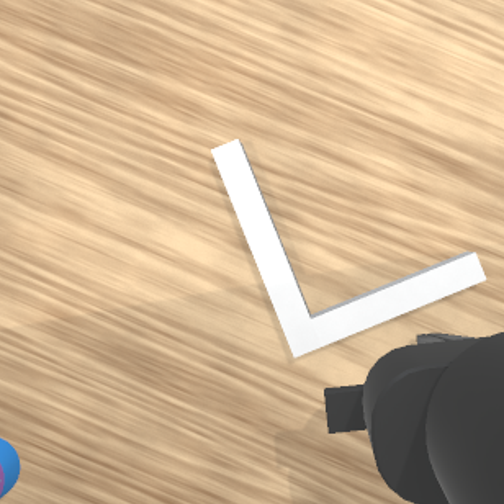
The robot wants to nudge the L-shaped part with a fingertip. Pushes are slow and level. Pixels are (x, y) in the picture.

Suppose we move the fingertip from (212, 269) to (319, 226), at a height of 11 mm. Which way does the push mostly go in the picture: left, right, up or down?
right

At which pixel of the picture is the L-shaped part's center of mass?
(324, 269)

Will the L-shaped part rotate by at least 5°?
Yes.
